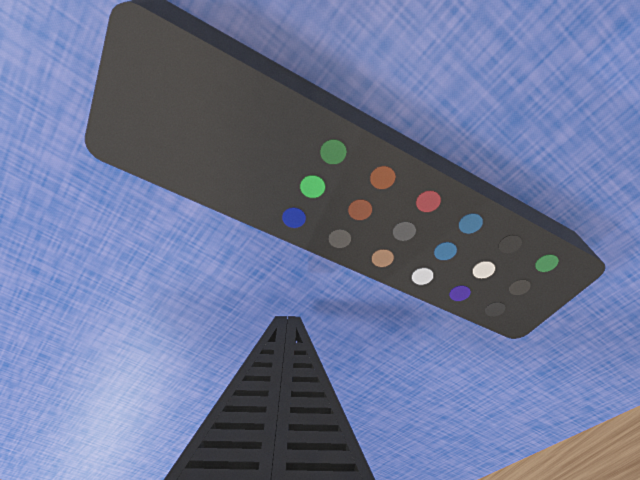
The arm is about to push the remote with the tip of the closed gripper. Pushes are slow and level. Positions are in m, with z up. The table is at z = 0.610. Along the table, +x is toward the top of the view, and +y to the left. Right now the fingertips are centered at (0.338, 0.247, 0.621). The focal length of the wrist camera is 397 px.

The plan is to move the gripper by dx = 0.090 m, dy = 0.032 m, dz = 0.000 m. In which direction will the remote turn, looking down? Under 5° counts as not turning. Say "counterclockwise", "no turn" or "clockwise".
clockwise

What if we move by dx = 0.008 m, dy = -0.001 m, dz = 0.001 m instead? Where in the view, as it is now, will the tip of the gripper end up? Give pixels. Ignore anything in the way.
(289, 309)

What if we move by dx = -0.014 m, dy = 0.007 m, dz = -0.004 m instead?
(274, 339)
